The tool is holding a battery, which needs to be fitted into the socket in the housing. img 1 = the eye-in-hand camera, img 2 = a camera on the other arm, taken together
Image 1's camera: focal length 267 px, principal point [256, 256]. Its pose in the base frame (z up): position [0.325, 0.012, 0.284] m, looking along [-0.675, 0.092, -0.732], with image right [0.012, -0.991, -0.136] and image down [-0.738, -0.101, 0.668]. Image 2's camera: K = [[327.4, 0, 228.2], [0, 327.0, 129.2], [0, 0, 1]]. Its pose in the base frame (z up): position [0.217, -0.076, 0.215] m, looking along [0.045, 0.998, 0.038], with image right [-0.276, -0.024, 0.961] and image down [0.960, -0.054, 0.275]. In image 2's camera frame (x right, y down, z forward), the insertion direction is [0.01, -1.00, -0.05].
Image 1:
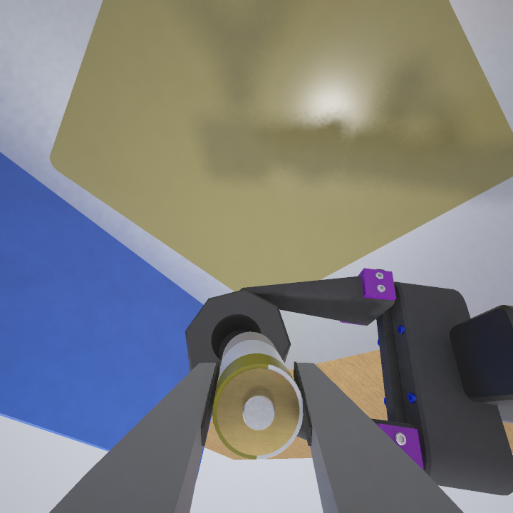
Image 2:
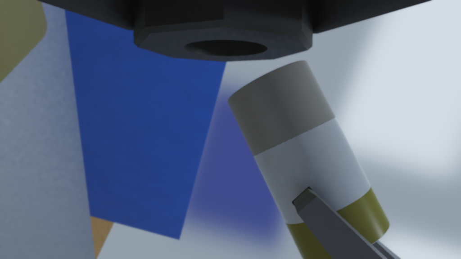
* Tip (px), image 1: [250, 360]
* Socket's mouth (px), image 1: [236, 338]
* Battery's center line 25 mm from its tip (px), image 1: [253, 379]
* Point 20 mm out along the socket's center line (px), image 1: [232, 326]
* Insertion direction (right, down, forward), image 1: [0.02, 0.54, 0.84]
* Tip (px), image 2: [266, 82]
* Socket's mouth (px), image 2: [225, 49]
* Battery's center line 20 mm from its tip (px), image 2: [296, 143]
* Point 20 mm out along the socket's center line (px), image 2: [225, 110]
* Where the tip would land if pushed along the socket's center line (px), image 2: [267, 43]
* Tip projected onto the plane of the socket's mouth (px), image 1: [251, 364]
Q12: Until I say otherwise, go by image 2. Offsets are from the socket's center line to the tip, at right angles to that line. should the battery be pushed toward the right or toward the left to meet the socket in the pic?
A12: toward the left
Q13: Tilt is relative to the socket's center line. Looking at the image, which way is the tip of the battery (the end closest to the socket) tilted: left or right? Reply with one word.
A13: left
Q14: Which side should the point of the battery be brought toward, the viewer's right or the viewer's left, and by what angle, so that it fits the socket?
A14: The viewer's right, 26.5°
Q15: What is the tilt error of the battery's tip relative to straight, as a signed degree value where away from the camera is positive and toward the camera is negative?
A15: +7.8°
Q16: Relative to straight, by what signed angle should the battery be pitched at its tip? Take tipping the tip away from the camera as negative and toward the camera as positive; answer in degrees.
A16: +7.8°
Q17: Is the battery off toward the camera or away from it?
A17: toward
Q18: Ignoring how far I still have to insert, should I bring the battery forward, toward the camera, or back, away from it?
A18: I should bring it back.
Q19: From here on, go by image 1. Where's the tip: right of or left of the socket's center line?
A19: Right
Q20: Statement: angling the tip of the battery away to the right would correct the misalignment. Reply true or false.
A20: true
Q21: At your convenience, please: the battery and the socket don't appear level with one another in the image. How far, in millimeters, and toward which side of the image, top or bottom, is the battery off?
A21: Toward the bottom, 13.2 mm
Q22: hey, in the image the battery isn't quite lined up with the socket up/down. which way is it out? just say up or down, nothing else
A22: down
